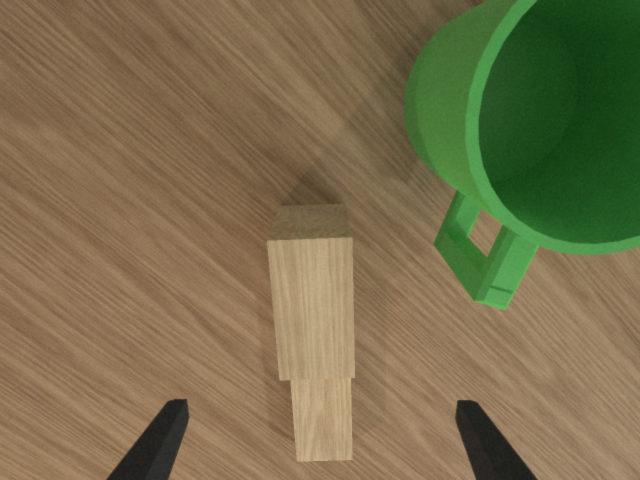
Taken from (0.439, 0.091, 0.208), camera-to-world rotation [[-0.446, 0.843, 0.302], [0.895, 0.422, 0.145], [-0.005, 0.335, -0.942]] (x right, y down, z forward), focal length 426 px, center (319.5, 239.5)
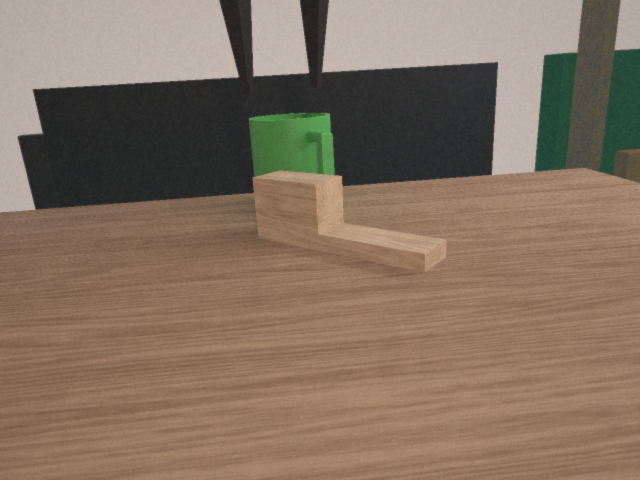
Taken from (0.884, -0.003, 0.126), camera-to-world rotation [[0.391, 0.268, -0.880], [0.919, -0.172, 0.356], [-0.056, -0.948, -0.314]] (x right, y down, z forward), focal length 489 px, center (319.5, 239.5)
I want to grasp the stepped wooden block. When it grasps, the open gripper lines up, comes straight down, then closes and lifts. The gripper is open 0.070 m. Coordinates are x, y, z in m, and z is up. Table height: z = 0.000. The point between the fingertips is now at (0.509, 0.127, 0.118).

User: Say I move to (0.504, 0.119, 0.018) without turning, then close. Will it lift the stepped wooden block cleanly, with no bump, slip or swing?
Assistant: Yes.

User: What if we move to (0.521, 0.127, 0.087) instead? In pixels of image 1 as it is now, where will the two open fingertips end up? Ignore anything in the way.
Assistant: (203, 368) and (409, 368)

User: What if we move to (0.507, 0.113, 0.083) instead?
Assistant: (182, 312) and (392, 312)

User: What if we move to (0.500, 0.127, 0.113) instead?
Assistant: (207, 367) and (469, 367)

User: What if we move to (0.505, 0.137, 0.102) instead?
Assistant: (242, 370) and (478, 371)

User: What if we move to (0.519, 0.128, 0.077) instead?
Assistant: (217, 348) and (412, 348)

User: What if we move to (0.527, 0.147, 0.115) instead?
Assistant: (234, 471) and (479, 472)

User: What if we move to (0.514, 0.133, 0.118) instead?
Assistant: (203, 429) and (466, 430)

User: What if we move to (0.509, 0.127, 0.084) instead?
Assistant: (218, 337) and (426, 337)
